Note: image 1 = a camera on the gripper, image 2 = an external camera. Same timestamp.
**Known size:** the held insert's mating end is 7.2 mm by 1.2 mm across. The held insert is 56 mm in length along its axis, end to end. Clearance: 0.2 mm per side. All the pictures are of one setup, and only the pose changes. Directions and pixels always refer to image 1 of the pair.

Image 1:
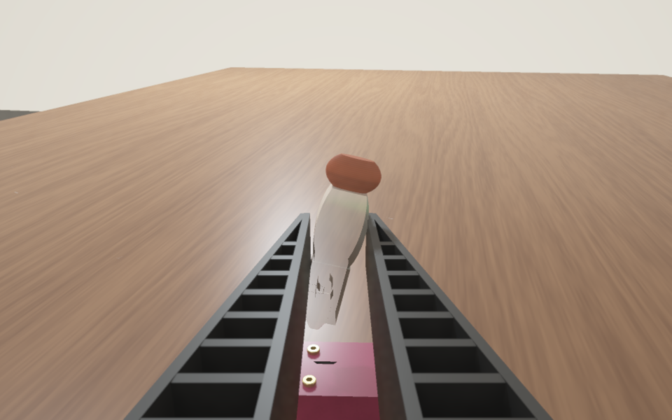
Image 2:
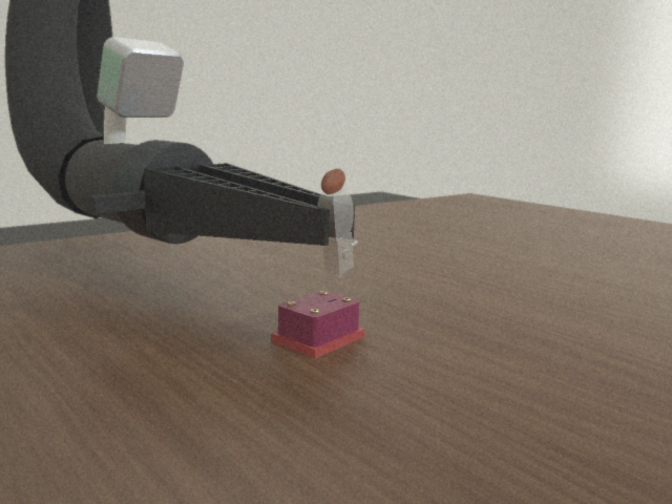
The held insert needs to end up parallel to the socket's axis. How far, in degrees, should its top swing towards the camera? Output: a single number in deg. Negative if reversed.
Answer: 4
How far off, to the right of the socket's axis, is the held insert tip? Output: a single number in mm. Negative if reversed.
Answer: -3.5
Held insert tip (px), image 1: (313, 328)
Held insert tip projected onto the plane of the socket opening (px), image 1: (314, 359)
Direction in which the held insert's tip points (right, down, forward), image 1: [-0.24, 0.93, 0.27]

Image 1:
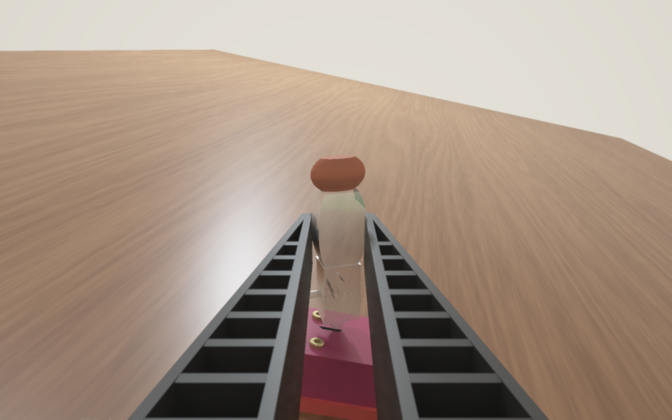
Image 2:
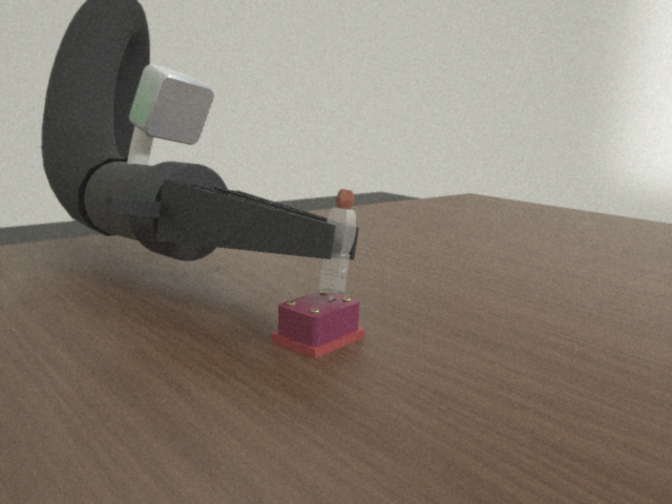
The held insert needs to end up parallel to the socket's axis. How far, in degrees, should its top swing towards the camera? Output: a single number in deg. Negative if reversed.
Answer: -2
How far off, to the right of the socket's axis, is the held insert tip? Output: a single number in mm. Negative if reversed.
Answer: 2.3
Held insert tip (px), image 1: (338, 328)
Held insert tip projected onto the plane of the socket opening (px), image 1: (337, 329)
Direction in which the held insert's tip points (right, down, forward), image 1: [0.00, 0.94, 0.34]

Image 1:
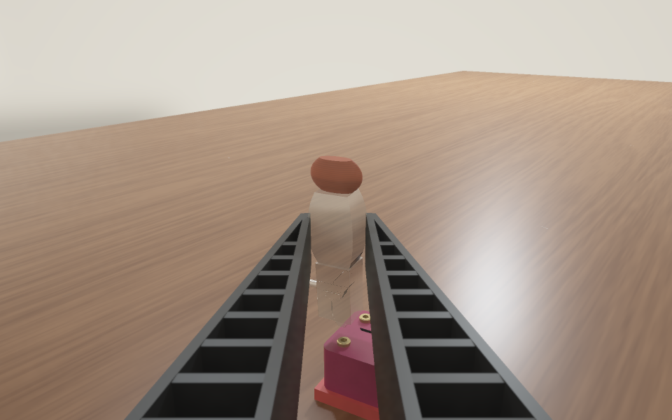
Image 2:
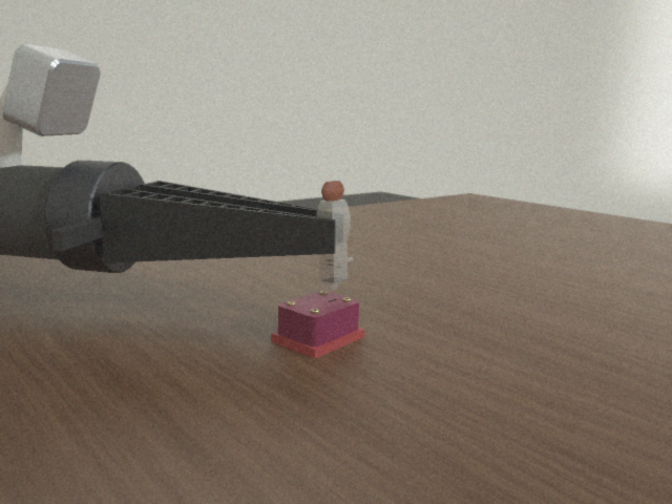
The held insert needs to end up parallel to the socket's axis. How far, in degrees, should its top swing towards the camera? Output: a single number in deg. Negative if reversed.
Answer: -3
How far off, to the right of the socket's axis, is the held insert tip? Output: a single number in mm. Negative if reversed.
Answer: -9.2
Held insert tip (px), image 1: (341, 326)
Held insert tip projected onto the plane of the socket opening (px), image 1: (341, 334)
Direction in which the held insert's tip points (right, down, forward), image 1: [0.03, 0.92, 0.38]

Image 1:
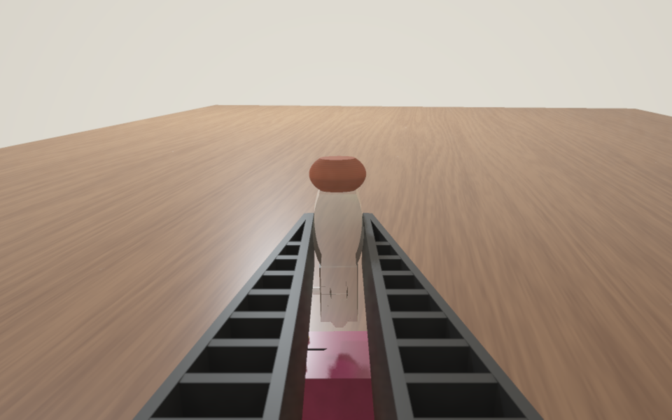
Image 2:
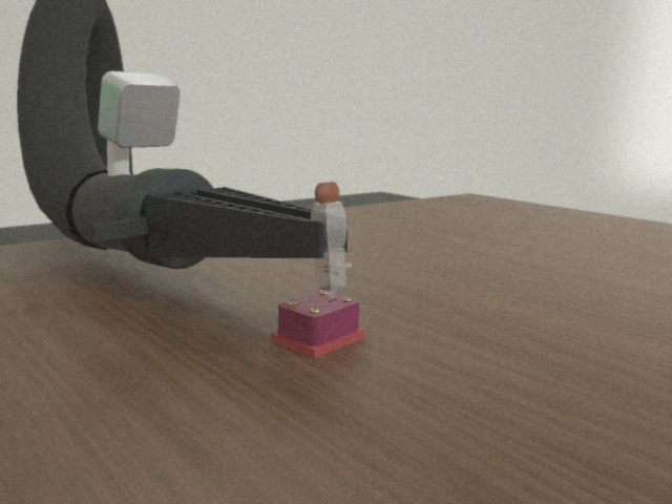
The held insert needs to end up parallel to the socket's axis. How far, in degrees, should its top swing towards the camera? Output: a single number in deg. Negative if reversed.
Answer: -5
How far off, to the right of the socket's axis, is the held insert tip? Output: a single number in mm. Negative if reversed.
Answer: 7.7
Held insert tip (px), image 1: (339, 327)
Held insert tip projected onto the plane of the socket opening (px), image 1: (339, 339)
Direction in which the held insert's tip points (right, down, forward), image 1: [0.01, 0.93, 0.37]
